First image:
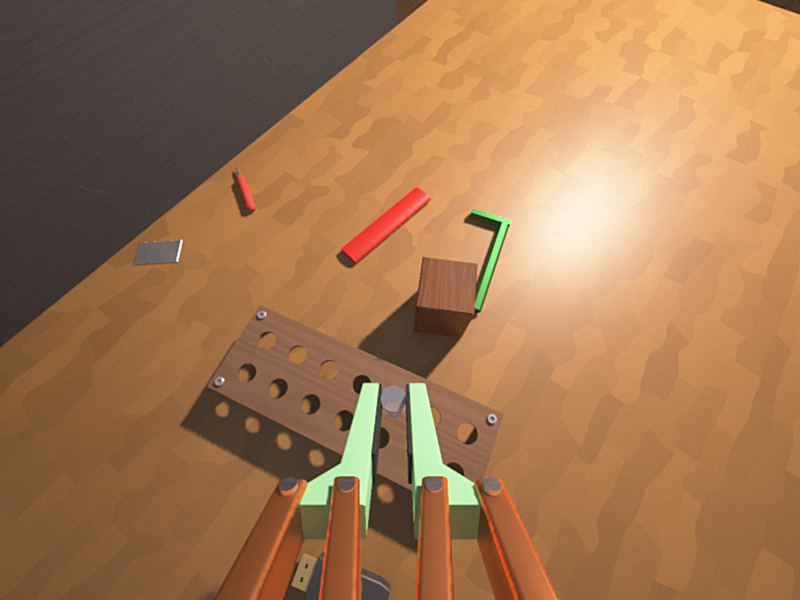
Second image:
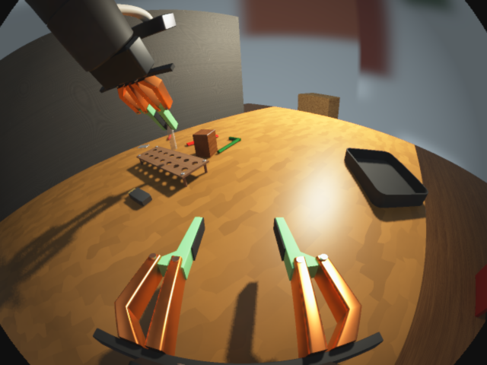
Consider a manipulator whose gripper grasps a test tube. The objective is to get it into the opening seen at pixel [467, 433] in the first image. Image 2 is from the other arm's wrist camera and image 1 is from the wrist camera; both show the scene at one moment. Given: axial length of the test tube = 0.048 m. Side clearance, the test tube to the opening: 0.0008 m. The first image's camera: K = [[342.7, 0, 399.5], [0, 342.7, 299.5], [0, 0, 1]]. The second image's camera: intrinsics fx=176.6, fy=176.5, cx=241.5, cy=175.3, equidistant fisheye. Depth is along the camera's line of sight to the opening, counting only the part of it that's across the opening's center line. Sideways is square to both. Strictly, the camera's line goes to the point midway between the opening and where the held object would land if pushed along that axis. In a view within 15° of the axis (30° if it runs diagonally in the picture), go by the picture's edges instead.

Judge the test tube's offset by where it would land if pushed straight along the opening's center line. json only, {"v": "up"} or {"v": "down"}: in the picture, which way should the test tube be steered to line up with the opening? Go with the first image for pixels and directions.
{"v": "down"}

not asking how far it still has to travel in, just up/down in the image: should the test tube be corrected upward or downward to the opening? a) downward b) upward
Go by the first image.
a

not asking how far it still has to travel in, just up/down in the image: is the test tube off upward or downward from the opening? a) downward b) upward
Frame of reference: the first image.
b

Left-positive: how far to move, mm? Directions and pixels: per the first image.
-40 mm
